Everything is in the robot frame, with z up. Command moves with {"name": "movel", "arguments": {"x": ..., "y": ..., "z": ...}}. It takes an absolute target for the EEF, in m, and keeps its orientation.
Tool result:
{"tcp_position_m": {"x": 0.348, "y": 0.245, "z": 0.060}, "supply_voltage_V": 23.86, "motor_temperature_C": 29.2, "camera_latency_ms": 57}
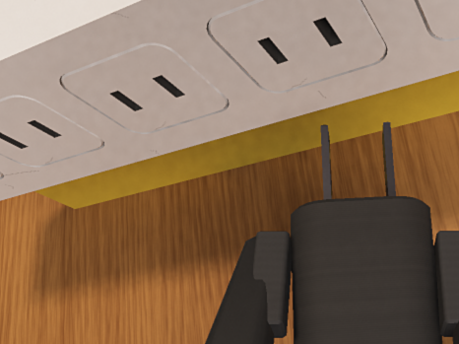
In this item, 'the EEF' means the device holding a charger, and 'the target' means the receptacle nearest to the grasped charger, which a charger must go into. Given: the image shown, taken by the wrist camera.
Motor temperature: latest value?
29.2 C
